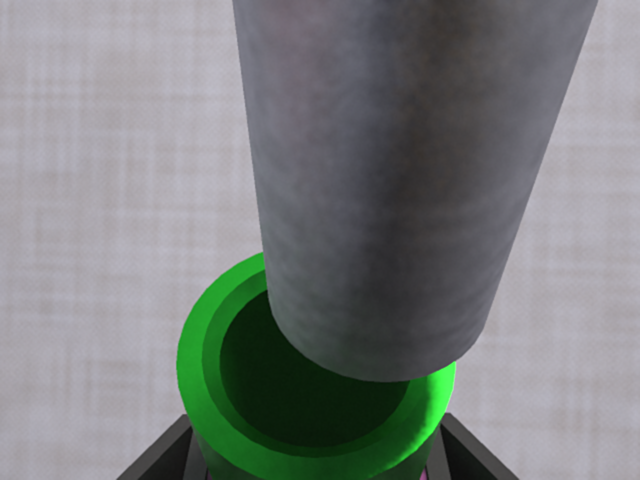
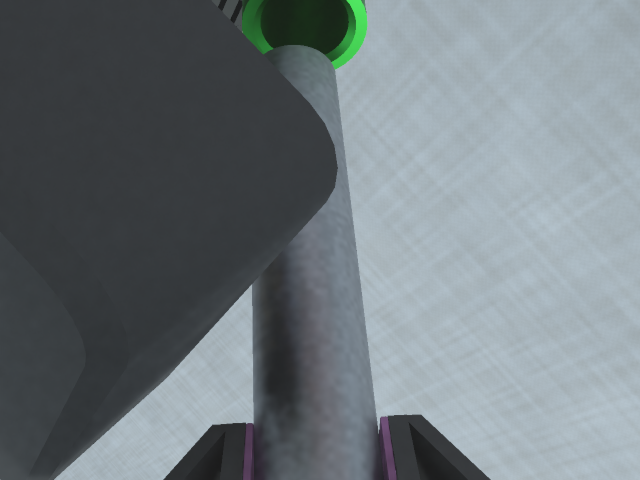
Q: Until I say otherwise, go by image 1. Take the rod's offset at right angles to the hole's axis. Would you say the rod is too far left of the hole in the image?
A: No
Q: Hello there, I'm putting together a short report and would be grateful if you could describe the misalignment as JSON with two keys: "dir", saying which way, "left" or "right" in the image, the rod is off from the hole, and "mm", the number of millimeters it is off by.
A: {"dir": "right", "mm": 4}
